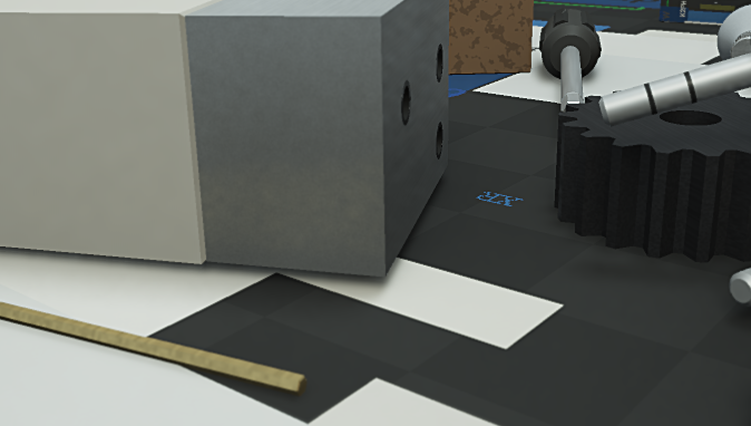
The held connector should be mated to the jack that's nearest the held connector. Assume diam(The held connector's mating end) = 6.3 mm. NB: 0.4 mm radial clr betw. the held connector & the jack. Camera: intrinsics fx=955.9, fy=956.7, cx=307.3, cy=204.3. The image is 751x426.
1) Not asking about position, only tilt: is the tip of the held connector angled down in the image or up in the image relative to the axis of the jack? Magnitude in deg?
Down, 19°

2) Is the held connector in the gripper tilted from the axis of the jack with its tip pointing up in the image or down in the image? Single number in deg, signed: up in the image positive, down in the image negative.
-19

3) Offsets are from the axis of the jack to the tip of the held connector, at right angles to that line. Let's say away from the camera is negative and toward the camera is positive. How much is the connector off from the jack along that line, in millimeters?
-4.6 mm

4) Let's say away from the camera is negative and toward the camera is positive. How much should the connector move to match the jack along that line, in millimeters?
+4.6 mm

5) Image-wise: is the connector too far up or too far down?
Too far down

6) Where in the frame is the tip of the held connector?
[601, 112]

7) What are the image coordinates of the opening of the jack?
[406, 102]

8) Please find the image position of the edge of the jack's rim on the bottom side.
[405, 120]

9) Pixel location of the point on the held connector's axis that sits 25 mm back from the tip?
[733, 75]

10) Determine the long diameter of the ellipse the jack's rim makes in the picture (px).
34 px

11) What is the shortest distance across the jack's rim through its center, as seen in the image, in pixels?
7 px

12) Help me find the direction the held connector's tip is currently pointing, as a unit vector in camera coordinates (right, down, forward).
[-0.91, 0.26, 0.32]

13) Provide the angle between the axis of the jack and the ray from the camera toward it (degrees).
78°

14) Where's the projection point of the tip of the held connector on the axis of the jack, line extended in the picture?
[601, 109]

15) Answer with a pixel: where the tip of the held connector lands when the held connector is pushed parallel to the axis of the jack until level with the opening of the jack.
[410, 106]
